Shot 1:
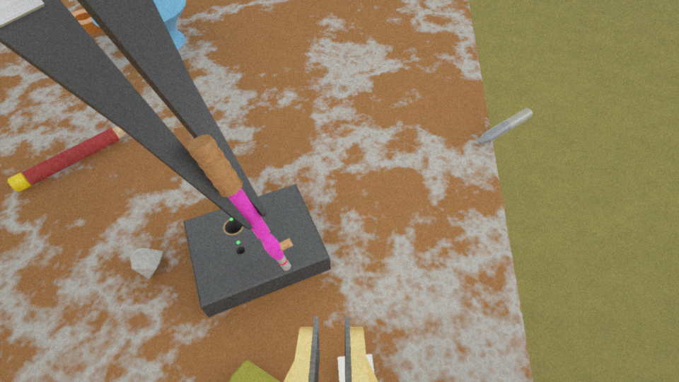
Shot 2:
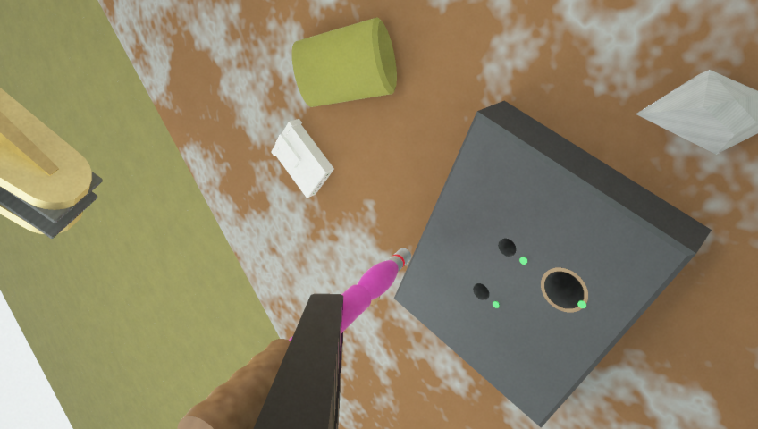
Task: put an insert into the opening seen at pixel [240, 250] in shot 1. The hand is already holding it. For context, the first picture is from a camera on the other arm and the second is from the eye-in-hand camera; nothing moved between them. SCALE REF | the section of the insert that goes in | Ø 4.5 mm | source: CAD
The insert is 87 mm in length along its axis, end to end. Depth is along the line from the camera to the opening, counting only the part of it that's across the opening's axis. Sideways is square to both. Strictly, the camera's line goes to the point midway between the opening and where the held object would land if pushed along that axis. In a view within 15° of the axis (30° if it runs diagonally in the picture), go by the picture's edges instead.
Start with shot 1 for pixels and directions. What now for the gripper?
Tilt the insert's rear end 11° right and 12° toward the camera, pivoting on its leading end. Shift the insert 20.1 mm left and 24.4 mm away from the camera. Then guide it straight in.
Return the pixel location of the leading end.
(287, 267)
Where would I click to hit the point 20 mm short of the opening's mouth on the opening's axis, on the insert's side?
(231, 231)
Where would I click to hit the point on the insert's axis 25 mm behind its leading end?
(267, 239)
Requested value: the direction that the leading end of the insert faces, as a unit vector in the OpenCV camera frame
[0.29, 0.68, 0.67]
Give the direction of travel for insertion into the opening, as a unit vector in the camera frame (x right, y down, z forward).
[0.03, 0.63, 0.78]
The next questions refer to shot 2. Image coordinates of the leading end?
(404, 255)
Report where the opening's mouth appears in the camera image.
(507, 247)
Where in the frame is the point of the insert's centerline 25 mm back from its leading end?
(367, 288)
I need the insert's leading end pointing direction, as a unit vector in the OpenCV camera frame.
[0.42, -0.28, 0.86]
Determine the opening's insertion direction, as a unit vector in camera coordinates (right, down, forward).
[0.64, -0.33, 0.69]
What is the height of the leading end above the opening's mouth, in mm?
5.4
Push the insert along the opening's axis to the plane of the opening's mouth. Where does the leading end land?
(415, 248)
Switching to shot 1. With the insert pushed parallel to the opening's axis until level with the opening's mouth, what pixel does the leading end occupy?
(288, 271)
